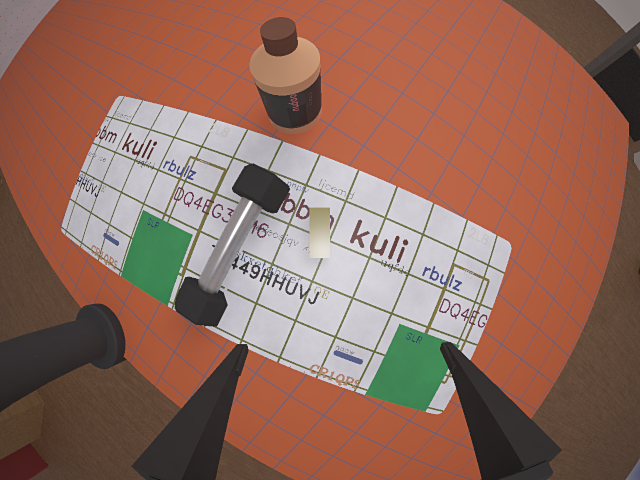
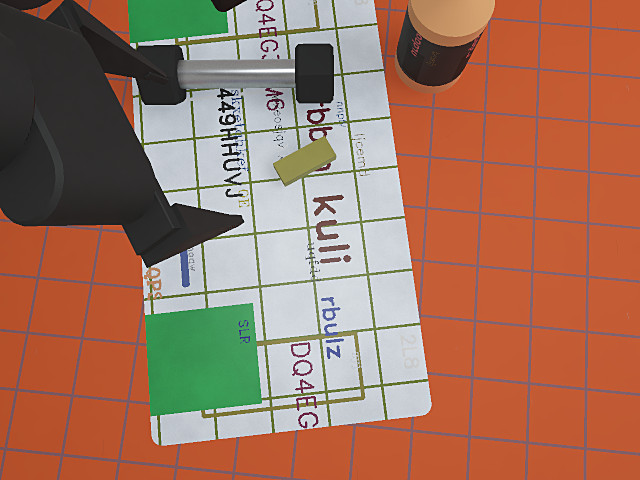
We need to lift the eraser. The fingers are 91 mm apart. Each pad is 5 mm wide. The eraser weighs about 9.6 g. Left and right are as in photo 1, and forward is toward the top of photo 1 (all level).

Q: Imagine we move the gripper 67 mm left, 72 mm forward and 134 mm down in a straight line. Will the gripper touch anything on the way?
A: No.
